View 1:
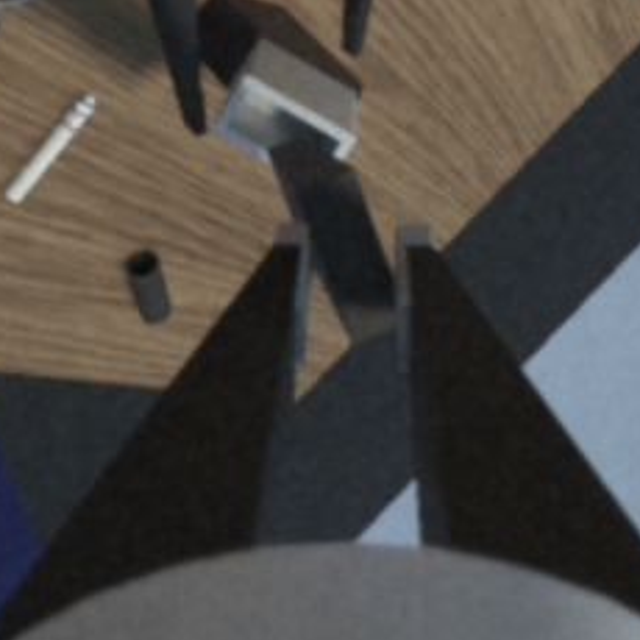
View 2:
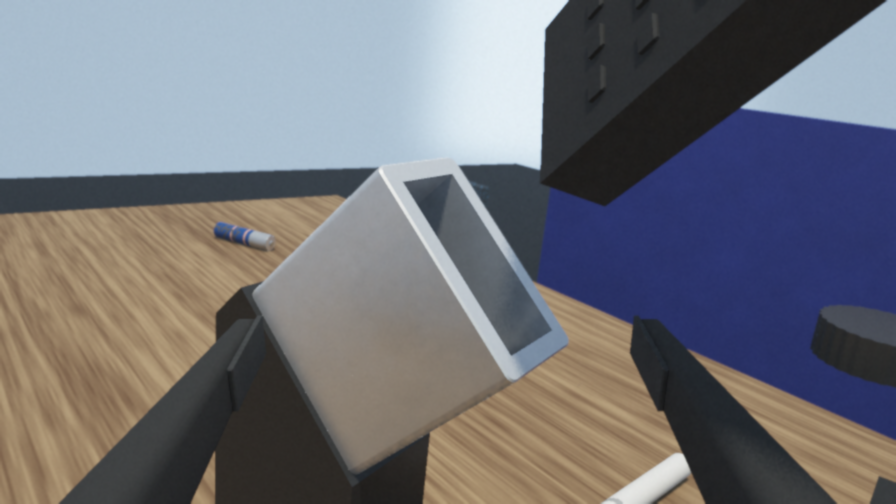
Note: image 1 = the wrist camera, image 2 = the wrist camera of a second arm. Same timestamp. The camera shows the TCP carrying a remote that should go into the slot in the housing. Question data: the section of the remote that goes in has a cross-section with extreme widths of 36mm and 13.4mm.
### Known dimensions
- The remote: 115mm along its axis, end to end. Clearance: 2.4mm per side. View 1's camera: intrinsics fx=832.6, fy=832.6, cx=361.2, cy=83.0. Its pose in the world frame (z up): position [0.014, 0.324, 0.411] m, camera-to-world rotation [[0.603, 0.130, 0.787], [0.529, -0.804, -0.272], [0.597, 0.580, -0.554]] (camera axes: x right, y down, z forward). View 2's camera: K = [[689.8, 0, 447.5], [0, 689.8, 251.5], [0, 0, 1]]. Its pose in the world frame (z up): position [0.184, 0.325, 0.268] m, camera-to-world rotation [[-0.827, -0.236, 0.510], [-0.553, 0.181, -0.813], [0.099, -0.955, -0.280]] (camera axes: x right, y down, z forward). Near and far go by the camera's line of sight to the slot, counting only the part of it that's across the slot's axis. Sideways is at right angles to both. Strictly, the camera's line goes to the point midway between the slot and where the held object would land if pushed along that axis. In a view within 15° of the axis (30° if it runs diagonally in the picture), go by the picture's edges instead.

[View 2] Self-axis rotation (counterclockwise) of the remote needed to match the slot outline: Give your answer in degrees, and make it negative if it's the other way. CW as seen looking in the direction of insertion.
39

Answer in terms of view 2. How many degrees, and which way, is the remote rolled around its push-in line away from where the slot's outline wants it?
39° clockwise.

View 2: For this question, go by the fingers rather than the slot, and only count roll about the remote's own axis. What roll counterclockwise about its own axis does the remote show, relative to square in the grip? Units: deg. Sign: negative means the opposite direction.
21

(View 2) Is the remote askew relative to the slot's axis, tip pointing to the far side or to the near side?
far side

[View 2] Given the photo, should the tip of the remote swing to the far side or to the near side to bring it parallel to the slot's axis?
near side
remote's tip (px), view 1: (301, 190)
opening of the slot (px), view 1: (284, 134)
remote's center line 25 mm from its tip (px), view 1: (309, 199)
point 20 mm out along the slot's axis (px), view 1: (279, 155)
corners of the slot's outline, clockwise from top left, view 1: (249, 89), (341, 141), (317, 178), (226, 127)
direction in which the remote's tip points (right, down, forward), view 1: [-0.17, 0.00, 0.99]
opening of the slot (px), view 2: (479, 258)
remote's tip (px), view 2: (572, 114)
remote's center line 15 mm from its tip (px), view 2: (623, 65)
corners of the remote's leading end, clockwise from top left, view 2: (543, 30), (600, 55), (603, 207), (538, 184)
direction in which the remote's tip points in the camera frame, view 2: [-0.42, 0.39, 0.82]
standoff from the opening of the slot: 32.9 mm
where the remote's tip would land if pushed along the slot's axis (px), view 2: (455, 212)
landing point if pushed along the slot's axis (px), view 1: (307, 152)
